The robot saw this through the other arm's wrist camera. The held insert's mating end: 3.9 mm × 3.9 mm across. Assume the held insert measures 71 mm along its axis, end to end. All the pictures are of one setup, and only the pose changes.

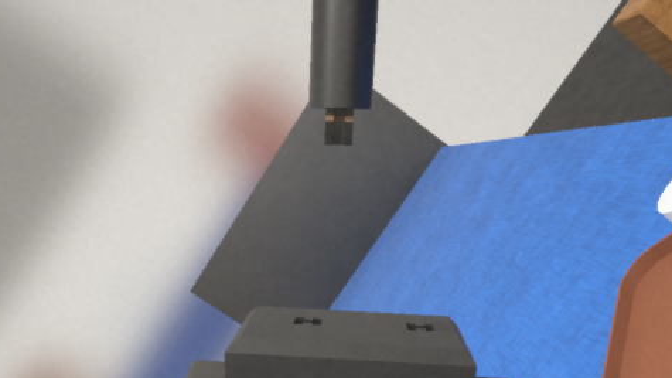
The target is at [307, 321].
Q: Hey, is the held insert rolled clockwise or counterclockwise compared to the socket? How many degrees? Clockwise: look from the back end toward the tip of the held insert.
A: counterclockwise, 1°
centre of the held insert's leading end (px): [338, 144]
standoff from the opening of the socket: 25.7 mm

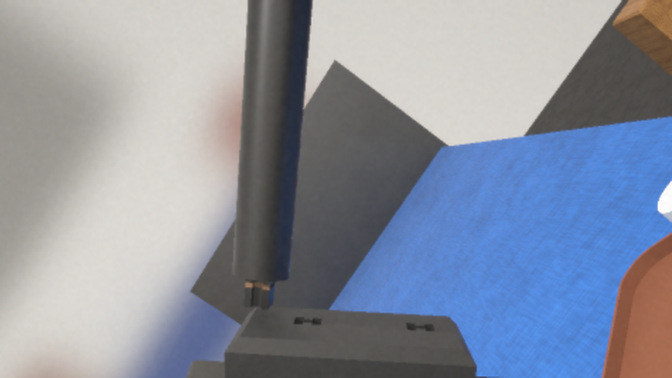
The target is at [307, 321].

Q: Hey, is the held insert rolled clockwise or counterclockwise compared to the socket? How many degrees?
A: clockwise, 5°
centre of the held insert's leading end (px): [258, 305]
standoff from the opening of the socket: 0.9 mm
